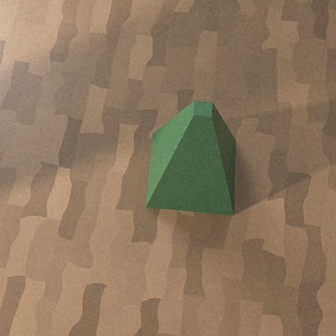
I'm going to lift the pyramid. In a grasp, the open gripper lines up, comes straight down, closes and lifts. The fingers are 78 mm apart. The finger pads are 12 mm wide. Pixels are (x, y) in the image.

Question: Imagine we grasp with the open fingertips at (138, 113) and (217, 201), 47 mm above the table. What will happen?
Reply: It slips out as the fingers close.
